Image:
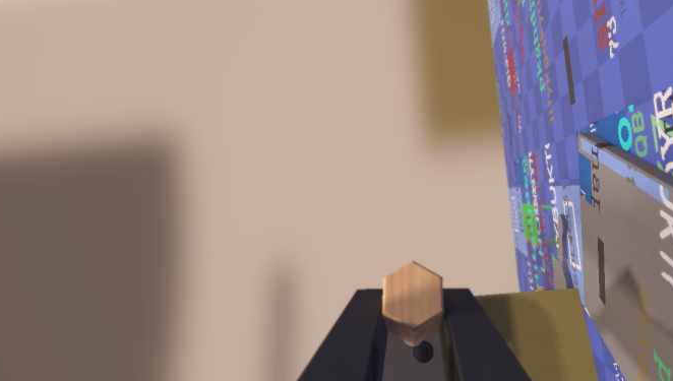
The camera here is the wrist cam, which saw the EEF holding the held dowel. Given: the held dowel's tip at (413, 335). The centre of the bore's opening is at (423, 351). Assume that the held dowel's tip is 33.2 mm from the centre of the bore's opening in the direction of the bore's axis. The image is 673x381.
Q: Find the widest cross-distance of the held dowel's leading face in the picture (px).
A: 23
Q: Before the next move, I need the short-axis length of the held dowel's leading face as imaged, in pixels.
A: 21
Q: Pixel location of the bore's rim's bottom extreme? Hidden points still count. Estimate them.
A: (423, 363)
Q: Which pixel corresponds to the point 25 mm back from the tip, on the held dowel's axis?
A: (413, 318)
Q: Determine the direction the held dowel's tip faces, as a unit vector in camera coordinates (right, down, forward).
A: [0.00, 0.52, 0.85]
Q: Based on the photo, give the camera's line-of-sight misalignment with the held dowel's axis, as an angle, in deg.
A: 9
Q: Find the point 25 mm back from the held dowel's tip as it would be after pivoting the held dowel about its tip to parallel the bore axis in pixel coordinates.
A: (403, 325)
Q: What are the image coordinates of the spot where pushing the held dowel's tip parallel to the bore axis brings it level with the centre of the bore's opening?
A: (422, 344)
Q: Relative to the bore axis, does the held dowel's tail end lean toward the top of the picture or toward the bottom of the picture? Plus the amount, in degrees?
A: 4 degrees up
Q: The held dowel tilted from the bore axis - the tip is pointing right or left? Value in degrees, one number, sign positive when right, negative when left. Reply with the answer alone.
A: -6
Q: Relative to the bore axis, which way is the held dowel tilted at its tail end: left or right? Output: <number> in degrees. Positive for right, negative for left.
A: 6
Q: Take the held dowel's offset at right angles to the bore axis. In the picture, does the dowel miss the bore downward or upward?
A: It misses upward in the picture.
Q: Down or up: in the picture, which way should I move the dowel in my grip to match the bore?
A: down
